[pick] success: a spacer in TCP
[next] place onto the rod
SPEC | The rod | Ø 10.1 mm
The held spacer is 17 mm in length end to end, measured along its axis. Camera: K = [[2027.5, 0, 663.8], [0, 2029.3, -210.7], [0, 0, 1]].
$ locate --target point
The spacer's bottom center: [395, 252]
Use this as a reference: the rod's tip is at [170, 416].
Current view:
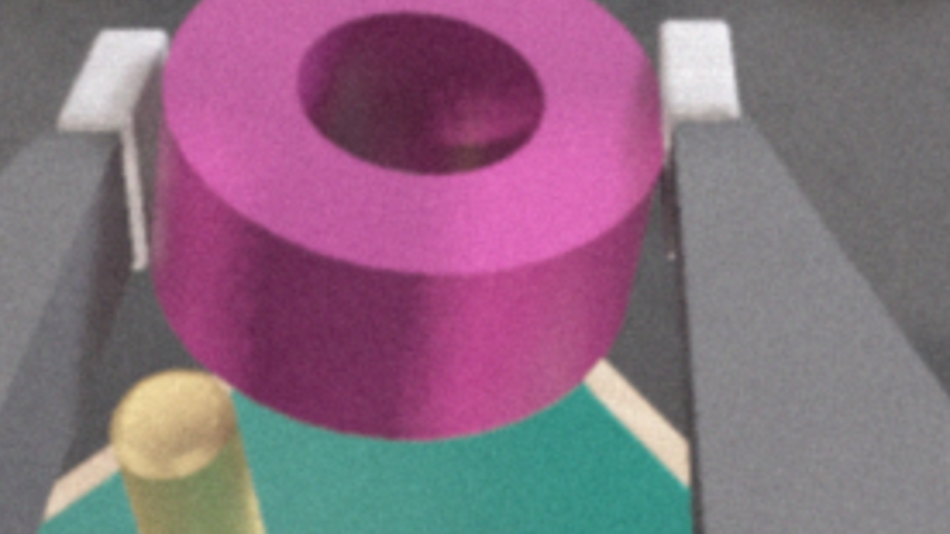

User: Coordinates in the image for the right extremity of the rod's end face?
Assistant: [219, 403]
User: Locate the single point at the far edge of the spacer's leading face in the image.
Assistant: [346, 96]
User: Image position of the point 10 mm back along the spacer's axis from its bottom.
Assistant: [410, 160]
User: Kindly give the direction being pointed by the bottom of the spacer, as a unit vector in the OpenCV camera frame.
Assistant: [-0.19, 0.84, 0.51]
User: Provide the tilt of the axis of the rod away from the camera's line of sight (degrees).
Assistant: 33
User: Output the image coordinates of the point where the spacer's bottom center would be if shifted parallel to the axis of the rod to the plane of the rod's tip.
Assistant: [405, 332]
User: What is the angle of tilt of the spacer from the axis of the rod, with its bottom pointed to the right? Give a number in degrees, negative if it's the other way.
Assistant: -13
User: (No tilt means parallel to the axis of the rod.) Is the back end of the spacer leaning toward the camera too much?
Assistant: No
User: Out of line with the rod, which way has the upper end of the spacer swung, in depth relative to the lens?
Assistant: Away from the lens
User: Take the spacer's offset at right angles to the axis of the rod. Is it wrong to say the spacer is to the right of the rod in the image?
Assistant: No
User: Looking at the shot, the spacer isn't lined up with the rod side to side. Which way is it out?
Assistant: Right
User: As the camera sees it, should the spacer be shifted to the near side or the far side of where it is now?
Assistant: the near side
